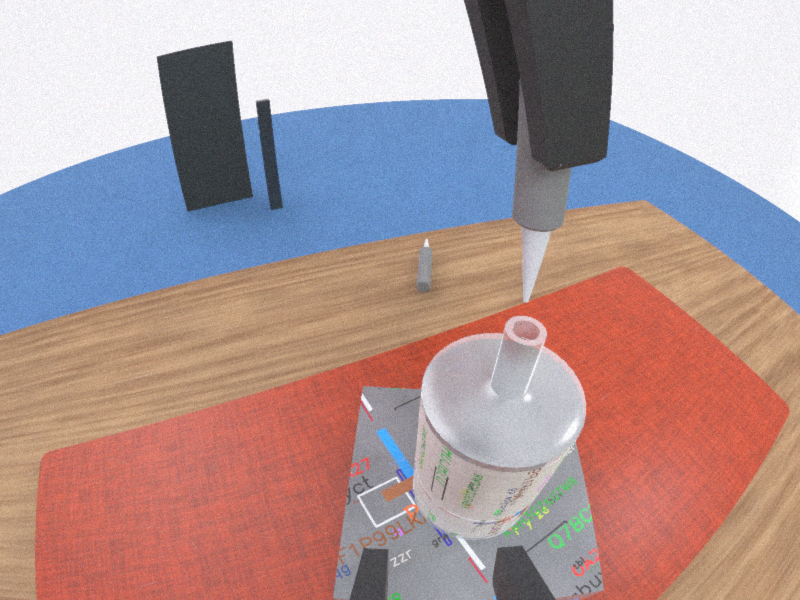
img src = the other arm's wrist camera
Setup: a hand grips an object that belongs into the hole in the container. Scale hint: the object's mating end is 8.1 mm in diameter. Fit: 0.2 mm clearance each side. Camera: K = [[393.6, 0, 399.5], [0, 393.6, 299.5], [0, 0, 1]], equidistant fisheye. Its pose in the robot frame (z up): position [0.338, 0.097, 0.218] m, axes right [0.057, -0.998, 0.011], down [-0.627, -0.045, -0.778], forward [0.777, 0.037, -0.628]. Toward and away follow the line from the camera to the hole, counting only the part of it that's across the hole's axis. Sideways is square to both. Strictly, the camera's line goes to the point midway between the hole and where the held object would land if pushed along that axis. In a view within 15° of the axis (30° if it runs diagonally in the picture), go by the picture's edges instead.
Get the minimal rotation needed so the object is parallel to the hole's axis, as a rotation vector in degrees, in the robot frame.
[4, -1, 0]
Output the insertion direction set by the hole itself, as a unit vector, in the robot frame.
[0.00, 0.00, -1.00]
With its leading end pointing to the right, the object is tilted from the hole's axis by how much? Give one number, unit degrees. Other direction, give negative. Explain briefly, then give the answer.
Leading end at [525, 300]
30 mm back along its center line: [539, 200]
If it were straight, that would be at [548, 201]
The difference has a component of 9.1 px to the left
At about 4.16 px/mm, that's 9.1 / 4.16 = 2.2 mm
Its rear end leans asin(2.2 / 30) = 4° that way, so its leading end points to the right
Final answer: +4
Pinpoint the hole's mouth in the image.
[526, 330]
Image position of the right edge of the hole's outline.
[539, 334]
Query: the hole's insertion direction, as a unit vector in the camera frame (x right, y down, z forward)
[-0.01, 0.78, 0.63]
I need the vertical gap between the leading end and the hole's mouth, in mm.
10.7 mm
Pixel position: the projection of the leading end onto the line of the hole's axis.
[534, 302]
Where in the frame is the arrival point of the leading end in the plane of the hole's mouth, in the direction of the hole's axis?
[518, 328]
